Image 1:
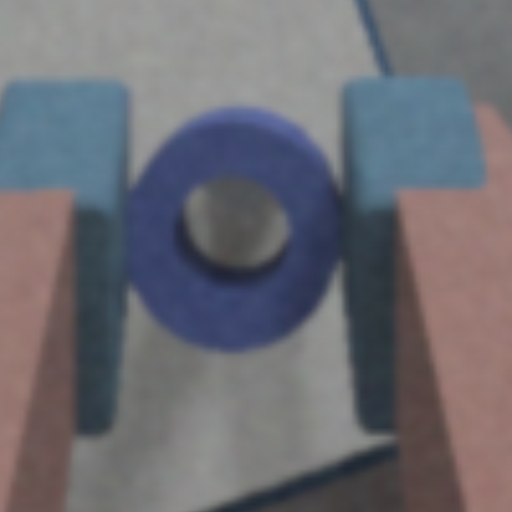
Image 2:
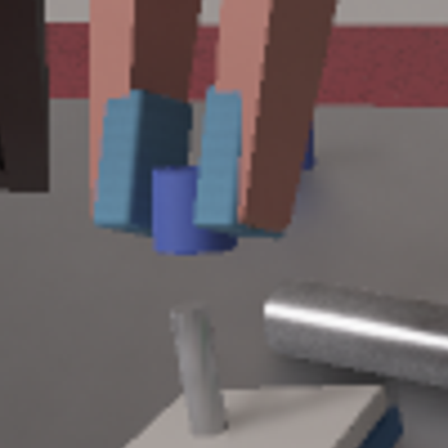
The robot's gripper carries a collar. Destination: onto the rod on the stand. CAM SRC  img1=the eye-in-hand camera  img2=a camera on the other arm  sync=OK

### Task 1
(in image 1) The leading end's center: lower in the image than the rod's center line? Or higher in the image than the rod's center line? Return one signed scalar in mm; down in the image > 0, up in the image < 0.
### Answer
3
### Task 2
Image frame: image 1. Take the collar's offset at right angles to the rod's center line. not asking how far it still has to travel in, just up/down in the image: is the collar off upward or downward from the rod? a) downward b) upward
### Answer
a
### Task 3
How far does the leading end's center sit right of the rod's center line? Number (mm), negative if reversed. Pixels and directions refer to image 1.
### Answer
0
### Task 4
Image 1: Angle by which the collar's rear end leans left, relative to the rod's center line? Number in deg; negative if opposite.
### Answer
2
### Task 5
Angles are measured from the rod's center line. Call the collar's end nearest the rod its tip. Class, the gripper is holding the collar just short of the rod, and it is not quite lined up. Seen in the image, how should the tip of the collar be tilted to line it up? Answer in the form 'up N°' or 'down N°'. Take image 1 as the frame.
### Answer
down 10°
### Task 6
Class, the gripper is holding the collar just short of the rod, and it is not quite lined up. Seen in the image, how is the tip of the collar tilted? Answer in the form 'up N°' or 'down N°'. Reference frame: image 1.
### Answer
up 10°
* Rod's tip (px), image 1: (243, 164)
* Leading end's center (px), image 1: (239, 211)
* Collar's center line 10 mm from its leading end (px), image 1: (233, 230)
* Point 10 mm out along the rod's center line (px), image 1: (242, 152)
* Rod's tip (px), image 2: (188, 306)
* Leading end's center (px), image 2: (195, 249)
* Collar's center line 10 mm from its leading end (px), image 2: (193, 184)
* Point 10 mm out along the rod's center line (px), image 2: (178, 244)
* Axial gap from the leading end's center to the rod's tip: 8 mm
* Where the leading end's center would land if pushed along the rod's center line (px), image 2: (203, 300)
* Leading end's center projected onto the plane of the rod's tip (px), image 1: (240, 219)
